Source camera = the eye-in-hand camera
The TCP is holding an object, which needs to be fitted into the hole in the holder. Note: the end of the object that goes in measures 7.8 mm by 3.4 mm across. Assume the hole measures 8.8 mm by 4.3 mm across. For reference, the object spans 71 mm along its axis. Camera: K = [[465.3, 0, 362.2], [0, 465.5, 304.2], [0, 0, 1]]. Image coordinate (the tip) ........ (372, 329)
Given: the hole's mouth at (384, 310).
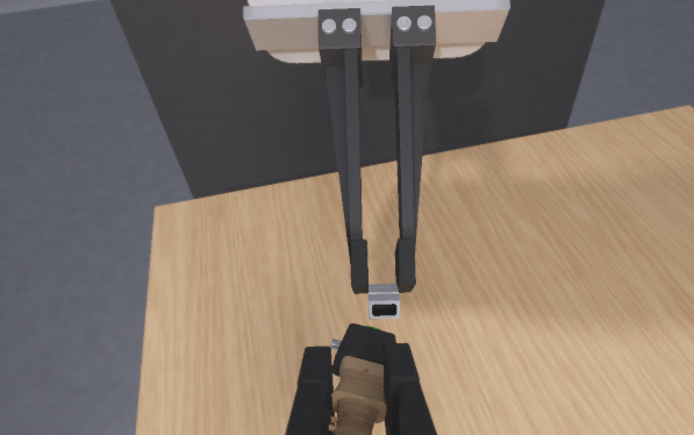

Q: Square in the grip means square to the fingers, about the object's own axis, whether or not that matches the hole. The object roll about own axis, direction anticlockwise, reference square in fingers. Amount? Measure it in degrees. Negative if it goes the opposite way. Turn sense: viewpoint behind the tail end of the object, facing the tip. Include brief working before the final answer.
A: Across its tip, its midline runs from (366, 327) to (378, 330)
Square in the fingers, that would run from (366, 329) to (378, 329)
So it's rolled about 16° clockwise
So: -16
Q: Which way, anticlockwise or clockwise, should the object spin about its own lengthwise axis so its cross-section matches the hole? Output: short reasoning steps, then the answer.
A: Across its tip, its midline runs from (366, 327) to (378, 330)
Matched to the hole, that would run from (366, 329) to (378, 329)
So it's rolled about 16° clockwise
So: Anticlockwise
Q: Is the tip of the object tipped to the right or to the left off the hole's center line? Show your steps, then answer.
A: Tip at (372, 329)
50 mm back along its center line: (358, 405)
If it were straight, that would be at (373, 406)
The difference has a component of 15.4 px to the left
At about 4.16 px/mm, that's 15.4 / 4.16 = 3.7 mm
Its tail end leans asin(3.7 / 50) = 4° that way, so its tip points to the right
So: Right
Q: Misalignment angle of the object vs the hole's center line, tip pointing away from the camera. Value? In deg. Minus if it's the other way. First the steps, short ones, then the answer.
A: Tip at (372, 329)
50 mm back along its center line: (358, 405)
If it were straight, that would be at (373, 406)
The difference has a component of 1.0 px nearer to the camera
At about 3.66 px/mm, that's 1.0 / 3.66 = 0.3 mm
Its tail end leans asin(0.3 / 50) = 0° that way
So: 0
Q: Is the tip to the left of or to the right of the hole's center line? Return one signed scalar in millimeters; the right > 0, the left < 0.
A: -4.7
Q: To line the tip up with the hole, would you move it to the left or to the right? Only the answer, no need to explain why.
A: Right
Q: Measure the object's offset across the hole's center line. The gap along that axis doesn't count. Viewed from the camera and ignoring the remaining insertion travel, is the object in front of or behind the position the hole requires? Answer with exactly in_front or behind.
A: behind
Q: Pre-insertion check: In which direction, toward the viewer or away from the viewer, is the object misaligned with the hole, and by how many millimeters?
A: Away from the viewer, 1.5 mm
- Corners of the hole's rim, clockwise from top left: (372, 304), (396, 304), (396, 315), (372, 315)
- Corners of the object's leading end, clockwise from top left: (366, 325), (378, 328), (377, 333), (365, 329)
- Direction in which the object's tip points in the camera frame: [0.09, -0.32, 0.94]
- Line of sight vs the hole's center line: 19 degrees
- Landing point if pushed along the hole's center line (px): (371, 314)
